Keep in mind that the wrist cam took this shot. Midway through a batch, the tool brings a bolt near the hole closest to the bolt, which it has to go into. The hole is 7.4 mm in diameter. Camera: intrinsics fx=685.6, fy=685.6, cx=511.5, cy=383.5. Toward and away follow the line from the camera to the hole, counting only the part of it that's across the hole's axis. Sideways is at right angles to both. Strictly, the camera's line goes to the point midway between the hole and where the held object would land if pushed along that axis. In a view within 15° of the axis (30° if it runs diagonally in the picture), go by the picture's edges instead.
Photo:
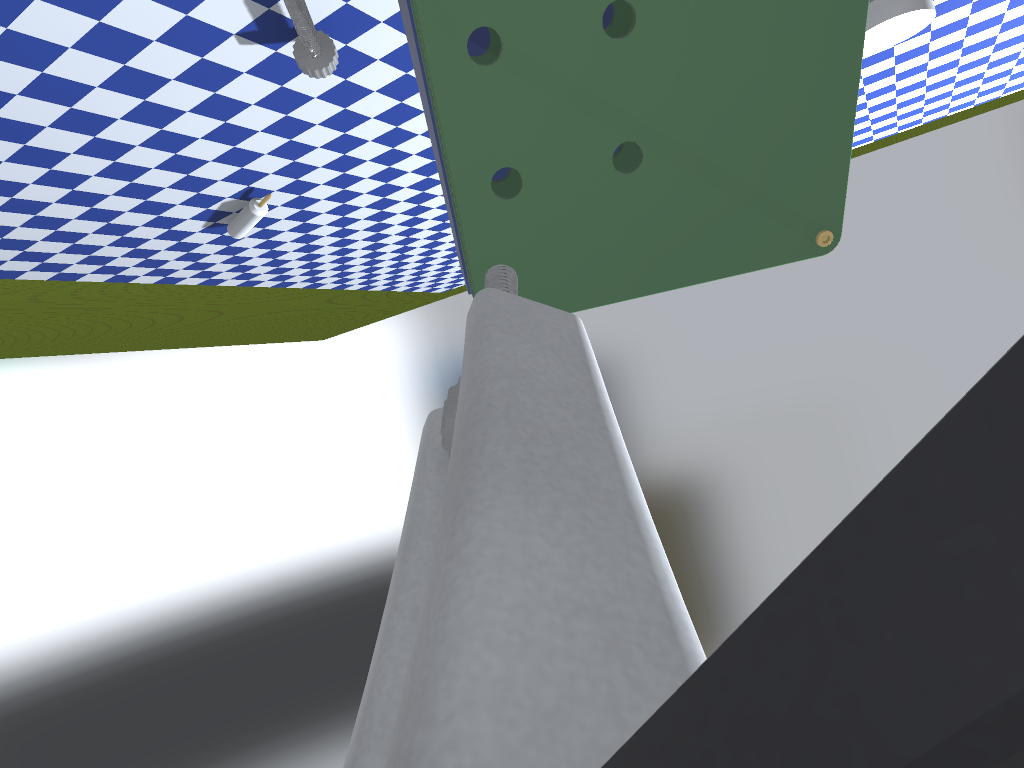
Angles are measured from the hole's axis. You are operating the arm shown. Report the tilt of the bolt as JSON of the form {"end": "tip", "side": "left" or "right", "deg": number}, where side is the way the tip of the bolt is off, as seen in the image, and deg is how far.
{"end": "tip", "side": "right", "deg": 11}

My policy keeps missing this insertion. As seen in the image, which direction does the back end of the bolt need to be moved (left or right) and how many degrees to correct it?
Right, 11 degrees

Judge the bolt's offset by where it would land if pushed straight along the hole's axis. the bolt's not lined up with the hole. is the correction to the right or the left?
to the right
